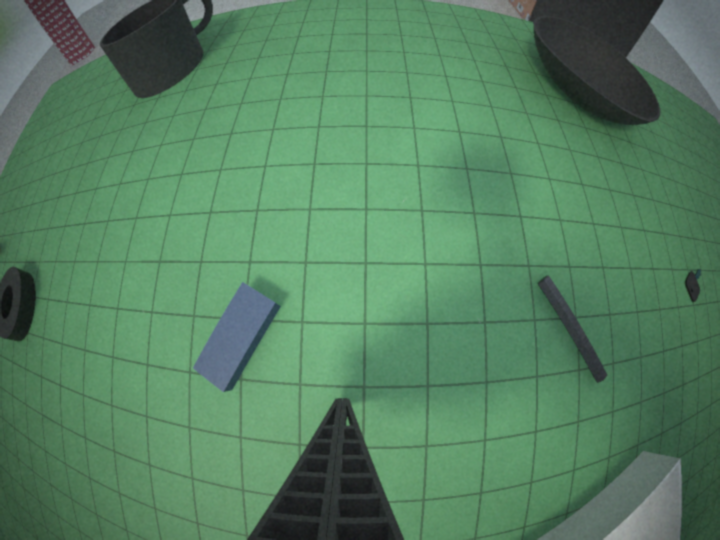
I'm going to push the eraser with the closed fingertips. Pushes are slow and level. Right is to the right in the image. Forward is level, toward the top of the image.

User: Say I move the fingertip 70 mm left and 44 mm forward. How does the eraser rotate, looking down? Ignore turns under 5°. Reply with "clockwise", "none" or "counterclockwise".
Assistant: counterclockwise
